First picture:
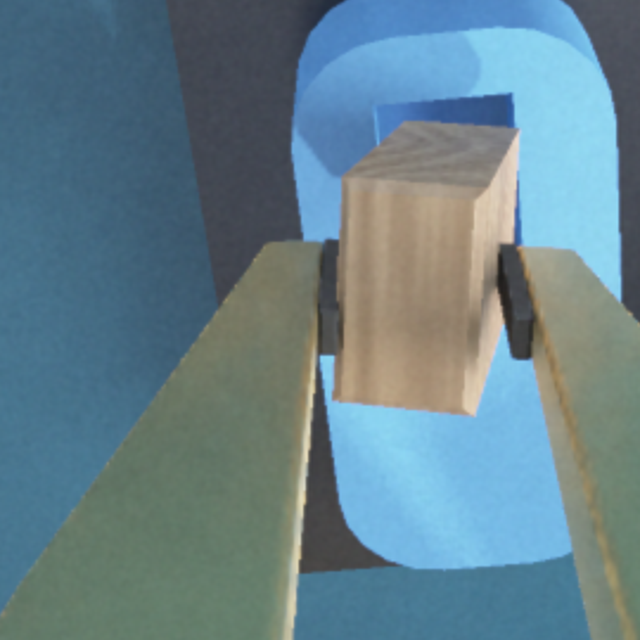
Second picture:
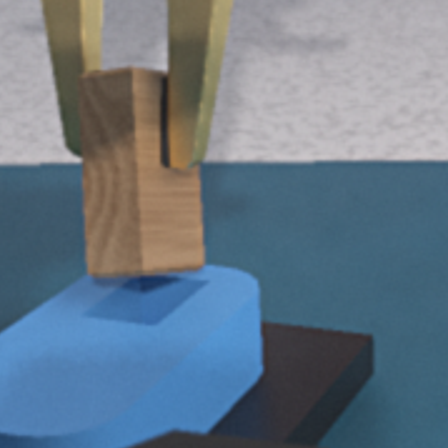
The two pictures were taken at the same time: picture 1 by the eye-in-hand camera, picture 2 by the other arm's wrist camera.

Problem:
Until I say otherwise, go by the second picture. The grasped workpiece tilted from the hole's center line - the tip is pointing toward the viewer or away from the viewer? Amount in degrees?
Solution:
toward, 20°
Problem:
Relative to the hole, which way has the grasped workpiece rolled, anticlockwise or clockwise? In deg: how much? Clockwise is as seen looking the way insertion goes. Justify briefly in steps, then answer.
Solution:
Across its tip, its midline runs from [124, 275] to [170, 273]
Matched to the hole, that would run from [122, 276] to [172, 273]
So it's rolled about 7° clockwise
Final answer: clockwise, 7°
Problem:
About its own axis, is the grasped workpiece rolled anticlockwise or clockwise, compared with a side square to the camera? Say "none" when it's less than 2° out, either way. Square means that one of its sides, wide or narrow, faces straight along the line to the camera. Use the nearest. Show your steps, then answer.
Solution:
Across its tip, its midline runs from [124, 275] to [170, 273]
Square to the camera, that would run from [119, 276] to [175, 272]
So it's rolled about 36° clockwise
Final answer: clockwise
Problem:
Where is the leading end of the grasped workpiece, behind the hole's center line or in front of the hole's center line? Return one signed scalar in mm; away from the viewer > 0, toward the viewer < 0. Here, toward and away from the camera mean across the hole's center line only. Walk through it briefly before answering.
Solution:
The second picture: tip at [147, 274], hole at [146, 298]
The first picture: tip at [458, 212], hole at [450, 191]
Let g be the gap along the axis, d the offset away from the second picture's camera, and s the offset to the right in the second picture
s ≈ 0.4 mm
In the second picture it looks 4.0 mm out along the axis: 0.93 g + 0.37 d = 4.0
In the first picture it looks 2.2 mm out along the axis: 0.46 g - 0.79 d - 0.4 s = 2.2
Solving: g = 4.5 mm, d = -0.4 mm
Final answer: -0.4
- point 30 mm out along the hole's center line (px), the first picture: [471, 351]
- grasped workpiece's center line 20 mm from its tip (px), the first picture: [432, 256]
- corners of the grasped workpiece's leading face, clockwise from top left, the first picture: [415, 128], [511, 135], [501, 295], [407, 286]
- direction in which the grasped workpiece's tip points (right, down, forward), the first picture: [0.18, -0.14, 0.97]
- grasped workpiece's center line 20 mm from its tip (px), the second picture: [141, 159]
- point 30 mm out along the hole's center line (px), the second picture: [135, 132]
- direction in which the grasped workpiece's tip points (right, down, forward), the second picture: [0.06, 0.99, -0.09]
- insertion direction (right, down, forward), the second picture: [0.03, 0.97, 0.25]
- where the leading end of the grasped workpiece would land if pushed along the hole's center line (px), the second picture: [149, 298]
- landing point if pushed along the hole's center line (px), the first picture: [455, 192]
